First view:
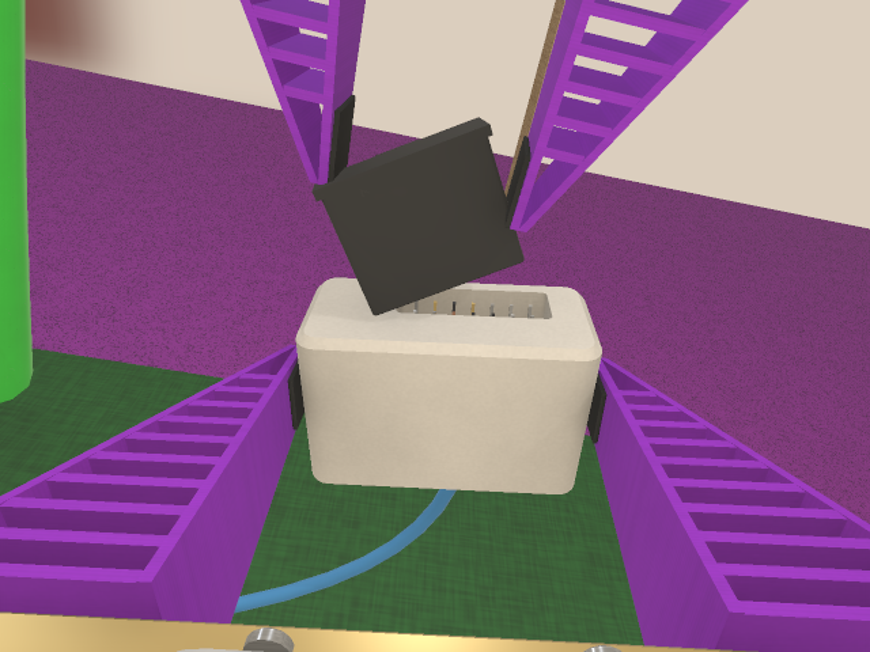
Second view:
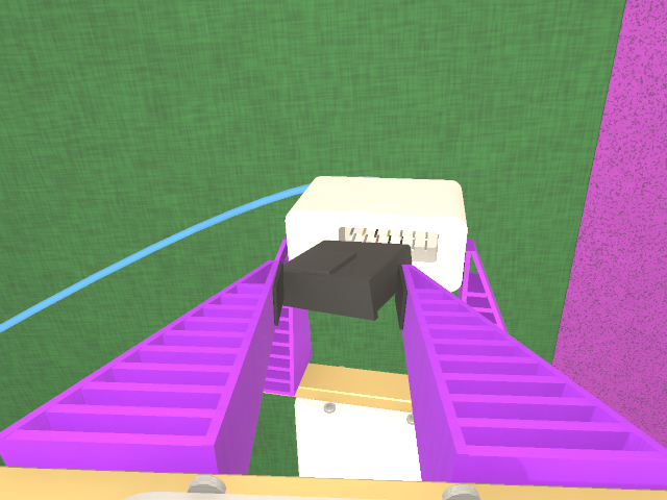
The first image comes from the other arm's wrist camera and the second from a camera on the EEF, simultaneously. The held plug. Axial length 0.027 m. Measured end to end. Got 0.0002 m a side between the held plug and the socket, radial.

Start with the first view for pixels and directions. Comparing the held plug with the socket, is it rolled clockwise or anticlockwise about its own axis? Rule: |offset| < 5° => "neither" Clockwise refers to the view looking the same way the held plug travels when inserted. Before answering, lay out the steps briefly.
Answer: Across its leading end, its midline runs from (372, 306) to (519, 252)
Matched to the socket, that would run from (373, 301) to (521, 257)
So it's rolled about 10° anticlockwise
Answer: Anticlockwise
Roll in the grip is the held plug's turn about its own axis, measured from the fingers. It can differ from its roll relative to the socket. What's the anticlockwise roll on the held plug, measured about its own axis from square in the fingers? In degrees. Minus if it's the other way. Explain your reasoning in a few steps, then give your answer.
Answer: Across its leading end, its midline runs from (372, 306) to (519, 252)
Square in the fingers, that would run from (374, 299) to (521, 258)
So it's rolled about 12° anticlockwise
Answer: +12
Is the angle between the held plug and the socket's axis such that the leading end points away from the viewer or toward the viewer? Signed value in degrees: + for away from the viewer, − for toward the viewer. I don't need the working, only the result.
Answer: -3
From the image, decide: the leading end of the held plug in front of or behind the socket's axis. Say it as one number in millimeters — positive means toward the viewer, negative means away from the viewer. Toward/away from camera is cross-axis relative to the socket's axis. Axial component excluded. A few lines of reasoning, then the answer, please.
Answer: The first view: leading end at (445, 279), socket at (473, 302)
The second view: leading end at (366, 257), socket at (387, 244)
Let g be the gap along the axis, d the offset away from the first view's camera, and s the offset to the right in the first view
s ≈ -6.2 mm
In the first view it looks 4.3 mm out along the axis: 0.86 g + 0.5 d + 0.01 s = 4.3
In the second view it looks 5.5 mm out along the axis: 0.46 g - 0.88 d - 0.14 s = 5.5
Solving: g = 6.2 mm, d = -2.0 mm
Answer: +2.0
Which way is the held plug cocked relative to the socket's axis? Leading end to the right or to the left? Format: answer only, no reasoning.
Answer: Right
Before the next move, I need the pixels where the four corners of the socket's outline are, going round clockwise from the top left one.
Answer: (400, 286), (546, 292), (553, 319), (395, 312)
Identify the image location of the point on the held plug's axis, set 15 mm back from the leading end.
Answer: (421, 213)
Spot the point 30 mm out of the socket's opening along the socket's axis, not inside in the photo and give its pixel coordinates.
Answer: (483, 165)
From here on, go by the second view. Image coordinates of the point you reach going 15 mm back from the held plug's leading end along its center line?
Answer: (341, 275)
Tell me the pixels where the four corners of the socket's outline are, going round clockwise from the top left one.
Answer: (338, 226), (438, 232), (436, 263), (339, 256)
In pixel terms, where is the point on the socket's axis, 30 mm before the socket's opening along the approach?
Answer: (376, 293)
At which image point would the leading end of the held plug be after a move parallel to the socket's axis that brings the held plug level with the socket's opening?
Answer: (368, 248)
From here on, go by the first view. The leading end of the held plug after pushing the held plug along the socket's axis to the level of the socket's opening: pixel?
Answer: (444, 305)
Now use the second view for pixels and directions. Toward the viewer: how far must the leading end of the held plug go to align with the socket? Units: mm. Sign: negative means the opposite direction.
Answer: +3.2
